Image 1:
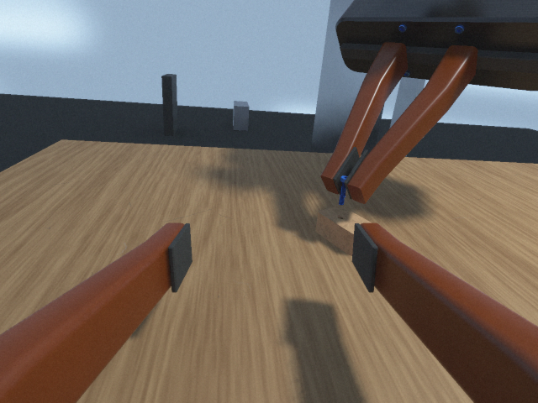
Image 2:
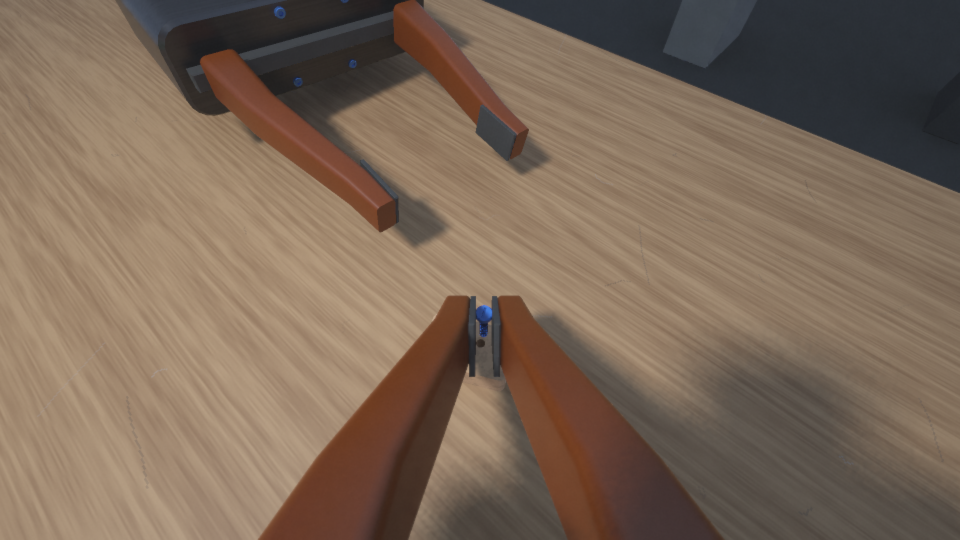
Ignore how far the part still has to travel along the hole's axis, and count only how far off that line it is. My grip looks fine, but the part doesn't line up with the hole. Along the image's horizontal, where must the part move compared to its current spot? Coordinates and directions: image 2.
To the left of it.
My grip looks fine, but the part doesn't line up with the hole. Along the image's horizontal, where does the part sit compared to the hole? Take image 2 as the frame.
To the right of it.
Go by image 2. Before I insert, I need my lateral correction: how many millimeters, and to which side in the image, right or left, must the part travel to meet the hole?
1.1 mm, left
